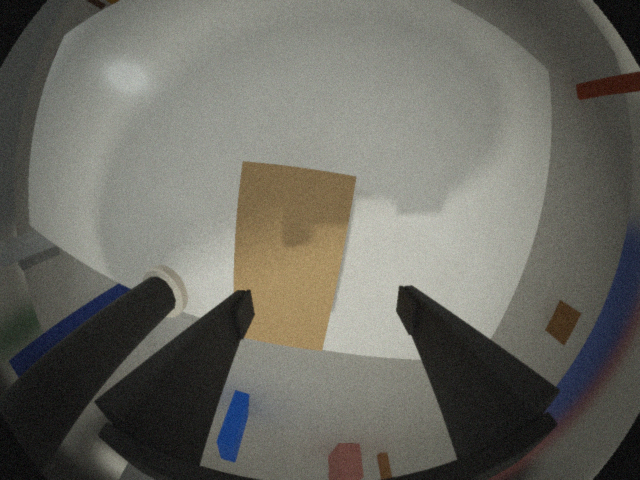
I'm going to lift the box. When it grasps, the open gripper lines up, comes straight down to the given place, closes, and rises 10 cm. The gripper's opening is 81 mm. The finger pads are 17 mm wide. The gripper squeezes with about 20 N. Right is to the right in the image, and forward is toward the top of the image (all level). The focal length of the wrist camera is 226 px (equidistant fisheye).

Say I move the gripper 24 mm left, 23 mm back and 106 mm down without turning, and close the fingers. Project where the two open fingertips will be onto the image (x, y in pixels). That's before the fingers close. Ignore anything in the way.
[261, 269] and [339, 268]

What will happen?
A finger hits the box on the way in.

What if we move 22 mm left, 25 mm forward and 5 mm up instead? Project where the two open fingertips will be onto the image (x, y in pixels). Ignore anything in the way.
[206, 262] and [363, 260]

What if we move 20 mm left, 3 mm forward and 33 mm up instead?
[193, 326] and [374, 330]

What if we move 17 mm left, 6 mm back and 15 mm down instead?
[236, 297] and [363, 296]

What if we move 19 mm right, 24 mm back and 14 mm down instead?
[292, 324] and [412, 317]

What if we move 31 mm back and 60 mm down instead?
[276, 298] and [371, 296]

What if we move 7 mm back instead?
[253, 313] and [394, 309]

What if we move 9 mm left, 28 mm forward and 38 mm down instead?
[252, 237] and [371, 234]

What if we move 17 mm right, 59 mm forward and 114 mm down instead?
[299, 189] and [381, 187]
